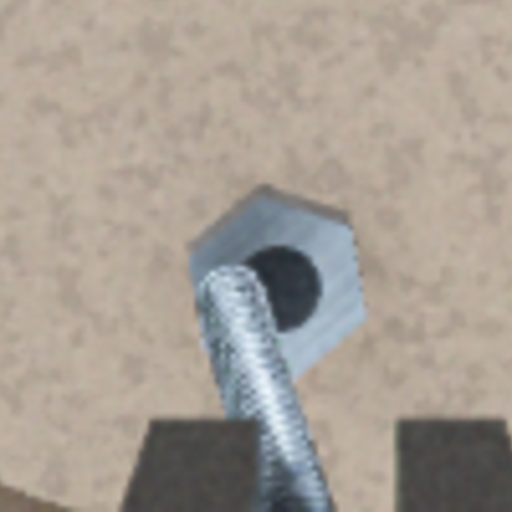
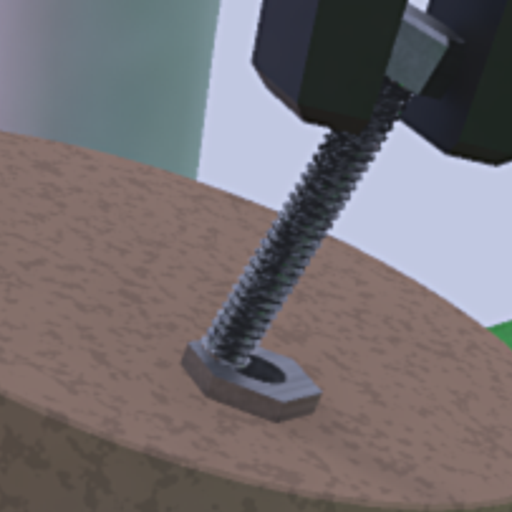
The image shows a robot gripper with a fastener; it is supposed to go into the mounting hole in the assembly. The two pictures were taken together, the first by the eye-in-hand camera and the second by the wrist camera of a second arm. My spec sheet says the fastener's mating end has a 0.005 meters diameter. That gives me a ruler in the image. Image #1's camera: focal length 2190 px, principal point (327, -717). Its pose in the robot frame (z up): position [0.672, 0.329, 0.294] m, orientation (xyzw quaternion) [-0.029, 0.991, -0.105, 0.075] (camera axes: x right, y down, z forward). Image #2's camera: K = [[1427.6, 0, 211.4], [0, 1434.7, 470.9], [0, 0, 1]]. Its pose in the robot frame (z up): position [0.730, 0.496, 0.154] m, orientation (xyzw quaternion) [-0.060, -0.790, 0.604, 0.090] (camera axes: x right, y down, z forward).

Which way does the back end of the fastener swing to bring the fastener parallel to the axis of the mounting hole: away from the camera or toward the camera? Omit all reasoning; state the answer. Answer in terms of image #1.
toward

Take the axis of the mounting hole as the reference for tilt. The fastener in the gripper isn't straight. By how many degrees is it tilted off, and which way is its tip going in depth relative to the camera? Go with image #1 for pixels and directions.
5.8°, tip toward the camera

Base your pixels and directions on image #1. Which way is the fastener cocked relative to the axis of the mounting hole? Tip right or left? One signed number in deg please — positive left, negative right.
8.9

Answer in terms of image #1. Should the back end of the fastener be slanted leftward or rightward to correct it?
It should be slanted leftward.

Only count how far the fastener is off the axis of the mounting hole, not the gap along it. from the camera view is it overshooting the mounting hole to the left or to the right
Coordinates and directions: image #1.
to the left

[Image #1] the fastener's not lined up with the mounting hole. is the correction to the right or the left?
to the right

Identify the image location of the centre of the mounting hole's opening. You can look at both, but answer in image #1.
(277, 289)

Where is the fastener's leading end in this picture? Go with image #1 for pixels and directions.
(228, 295)

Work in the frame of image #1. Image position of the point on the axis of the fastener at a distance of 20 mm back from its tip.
(284, 481)

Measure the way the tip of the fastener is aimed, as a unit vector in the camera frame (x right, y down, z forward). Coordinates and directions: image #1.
[-0.22, -0.13, 0.97]

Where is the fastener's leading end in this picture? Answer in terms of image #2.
(222, 354)

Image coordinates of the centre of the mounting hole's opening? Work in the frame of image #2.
(255, 367)

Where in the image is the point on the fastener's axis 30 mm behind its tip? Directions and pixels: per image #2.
(398, 67)

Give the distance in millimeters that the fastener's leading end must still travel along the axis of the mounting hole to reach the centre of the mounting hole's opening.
1 mm

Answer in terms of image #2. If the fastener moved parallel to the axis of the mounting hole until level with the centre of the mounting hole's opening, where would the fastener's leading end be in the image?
(220, 359)

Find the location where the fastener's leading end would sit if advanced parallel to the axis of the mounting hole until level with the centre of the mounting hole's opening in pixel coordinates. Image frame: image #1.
(227, 291)

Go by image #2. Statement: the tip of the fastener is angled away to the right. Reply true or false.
false

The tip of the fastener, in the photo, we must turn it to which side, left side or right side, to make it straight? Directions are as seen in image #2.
right

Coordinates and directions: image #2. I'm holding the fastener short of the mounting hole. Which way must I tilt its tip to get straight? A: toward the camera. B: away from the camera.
A
